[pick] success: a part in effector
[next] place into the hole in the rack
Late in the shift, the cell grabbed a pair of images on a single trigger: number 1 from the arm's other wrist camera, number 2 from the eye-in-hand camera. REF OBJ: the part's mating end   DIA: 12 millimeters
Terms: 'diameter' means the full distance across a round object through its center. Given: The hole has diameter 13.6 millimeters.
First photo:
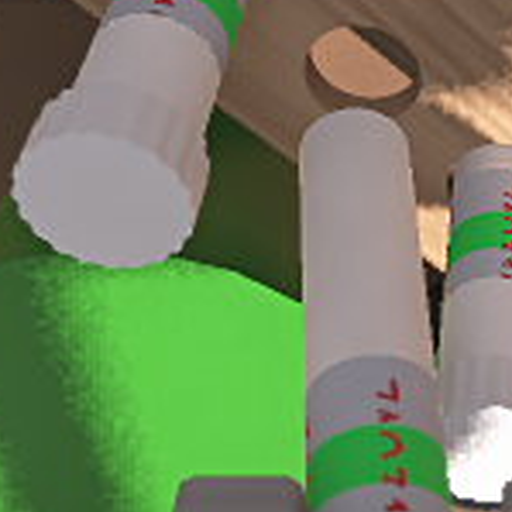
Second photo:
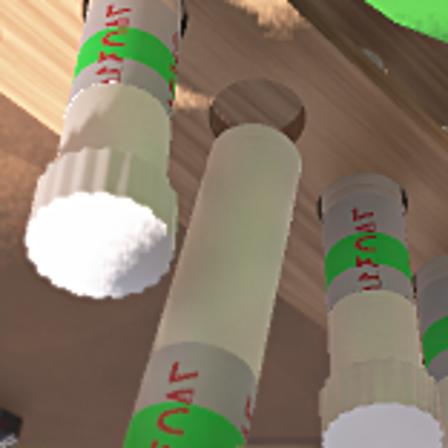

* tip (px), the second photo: (257,156)
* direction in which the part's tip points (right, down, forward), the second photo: [0.15, -0.71, 0.69]
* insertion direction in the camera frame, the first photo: [0.00, -0.69, 0.73]
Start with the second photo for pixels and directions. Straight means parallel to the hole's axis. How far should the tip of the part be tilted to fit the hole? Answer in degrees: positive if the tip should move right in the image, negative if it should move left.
-9°
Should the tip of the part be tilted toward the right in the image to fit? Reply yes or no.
no
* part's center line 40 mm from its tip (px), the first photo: (373,419)
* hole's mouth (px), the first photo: (362,76)
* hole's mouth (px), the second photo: (257,118)
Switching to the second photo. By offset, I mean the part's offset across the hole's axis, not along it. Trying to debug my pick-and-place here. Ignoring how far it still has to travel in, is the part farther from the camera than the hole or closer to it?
Closer
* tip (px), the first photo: (354,147)
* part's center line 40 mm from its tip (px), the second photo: (197,394)
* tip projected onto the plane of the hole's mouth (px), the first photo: (364,91)
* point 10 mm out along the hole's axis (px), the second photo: (256,165)
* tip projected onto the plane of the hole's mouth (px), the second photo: (257,106)
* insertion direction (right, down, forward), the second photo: [0.00, -0.72, 0.69]
